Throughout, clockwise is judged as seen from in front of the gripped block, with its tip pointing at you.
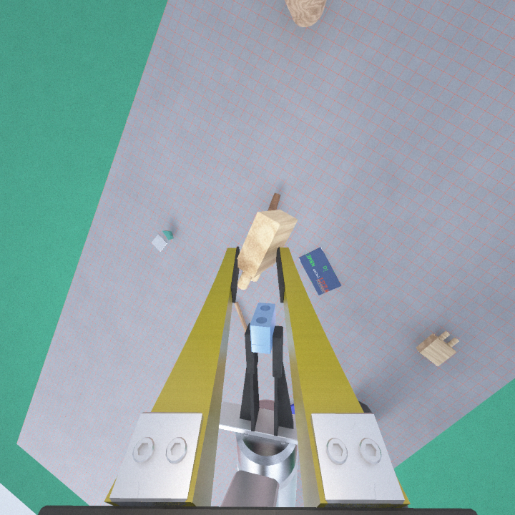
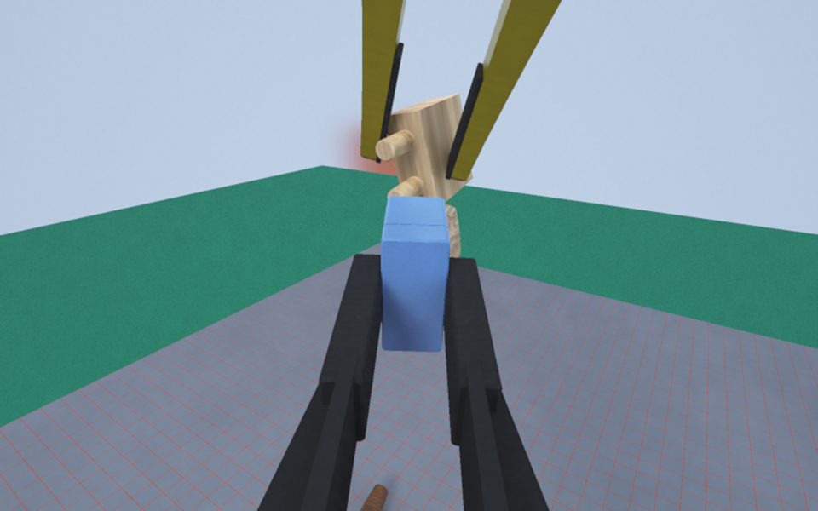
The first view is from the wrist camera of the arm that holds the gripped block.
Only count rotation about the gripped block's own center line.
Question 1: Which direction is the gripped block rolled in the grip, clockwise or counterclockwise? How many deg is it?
counterclockwise, 28°
